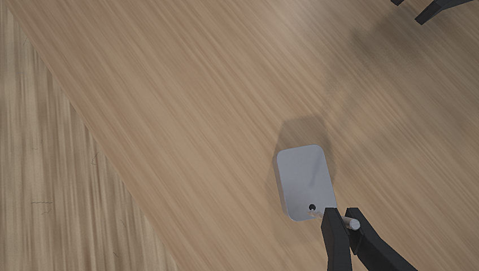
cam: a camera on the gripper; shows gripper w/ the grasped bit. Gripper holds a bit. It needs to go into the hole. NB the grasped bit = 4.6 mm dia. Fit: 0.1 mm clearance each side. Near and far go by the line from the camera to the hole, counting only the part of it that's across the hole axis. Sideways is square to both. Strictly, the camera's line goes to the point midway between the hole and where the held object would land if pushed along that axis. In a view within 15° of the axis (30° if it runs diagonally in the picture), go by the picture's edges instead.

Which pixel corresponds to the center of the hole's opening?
[312, 207]

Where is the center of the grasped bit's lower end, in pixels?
[309, 211]

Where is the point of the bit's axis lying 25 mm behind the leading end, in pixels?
[324, 216]

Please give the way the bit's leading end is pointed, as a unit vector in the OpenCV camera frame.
[-0.04, 0.22, 0.97]

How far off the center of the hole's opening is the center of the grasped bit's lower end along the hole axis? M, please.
0.0117 m

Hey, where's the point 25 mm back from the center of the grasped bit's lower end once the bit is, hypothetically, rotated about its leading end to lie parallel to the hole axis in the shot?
[323, 217]

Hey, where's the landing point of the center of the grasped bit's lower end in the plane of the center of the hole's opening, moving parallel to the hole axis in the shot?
[304, 209]

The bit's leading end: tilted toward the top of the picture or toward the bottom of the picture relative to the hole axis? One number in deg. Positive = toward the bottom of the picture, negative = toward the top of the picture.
3

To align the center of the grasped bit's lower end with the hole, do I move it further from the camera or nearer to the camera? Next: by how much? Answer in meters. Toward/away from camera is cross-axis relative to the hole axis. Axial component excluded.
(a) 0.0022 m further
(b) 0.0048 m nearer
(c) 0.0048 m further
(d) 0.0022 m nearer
c

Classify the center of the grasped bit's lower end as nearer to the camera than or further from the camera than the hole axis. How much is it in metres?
0.0048 m nearer

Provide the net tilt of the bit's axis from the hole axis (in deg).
3
